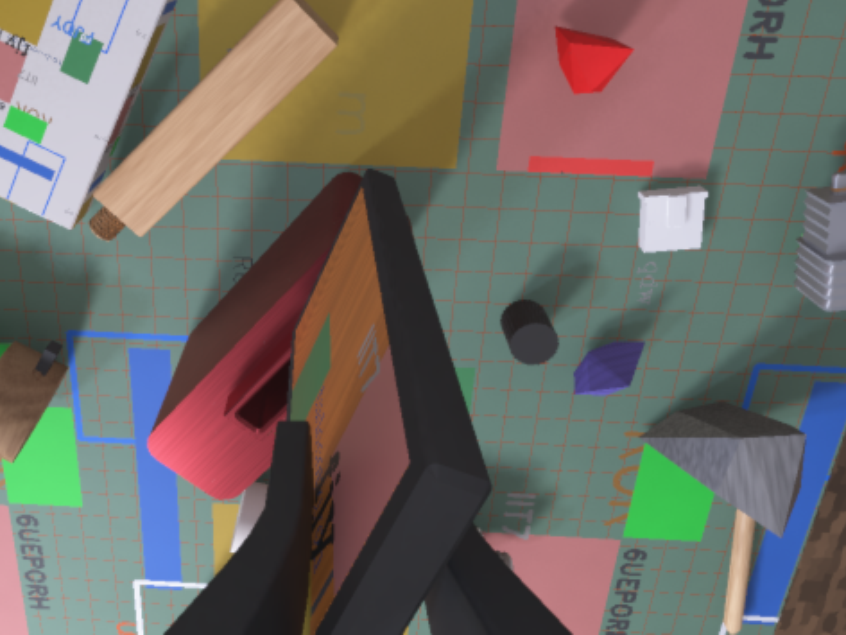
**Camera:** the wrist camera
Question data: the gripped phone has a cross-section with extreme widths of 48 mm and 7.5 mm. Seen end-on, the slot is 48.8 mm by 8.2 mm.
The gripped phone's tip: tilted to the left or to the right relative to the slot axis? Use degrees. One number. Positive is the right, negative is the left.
-2
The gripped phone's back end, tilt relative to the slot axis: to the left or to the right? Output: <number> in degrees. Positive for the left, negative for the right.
-2
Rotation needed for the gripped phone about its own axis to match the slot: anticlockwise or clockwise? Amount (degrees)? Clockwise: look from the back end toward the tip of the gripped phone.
clockwise, 18°
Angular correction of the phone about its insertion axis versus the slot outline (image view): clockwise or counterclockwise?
clockwise
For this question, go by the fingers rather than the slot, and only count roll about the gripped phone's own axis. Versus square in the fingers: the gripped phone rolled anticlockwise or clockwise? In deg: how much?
clockwise, 25°
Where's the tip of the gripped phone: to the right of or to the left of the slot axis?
right
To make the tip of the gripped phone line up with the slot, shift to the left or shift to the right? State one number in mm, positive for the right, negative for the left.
-7
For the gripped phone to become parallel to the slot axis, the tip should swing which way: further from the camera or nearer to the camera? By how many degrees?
nearer, 1°
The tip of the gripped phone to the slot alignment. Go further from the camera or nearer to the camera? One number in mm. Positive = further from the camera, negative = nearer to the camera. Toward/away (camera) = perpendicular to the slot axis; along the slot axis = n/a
+32
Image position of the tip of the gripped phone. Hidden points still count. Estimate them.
(341, 258)
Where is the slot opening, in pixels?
(305, 367)
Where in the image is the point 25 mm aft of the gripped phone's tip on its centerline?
(345, 307)
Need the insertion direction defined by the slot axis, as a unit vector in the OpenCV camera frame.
[0.04, -0.36, 0.93]
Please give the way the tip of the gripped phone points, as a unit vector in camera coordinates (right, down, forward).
[0.01, -0.34, 0.94]
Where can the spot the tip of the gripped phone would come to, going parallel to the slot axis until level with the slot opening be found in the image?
(341, 256)
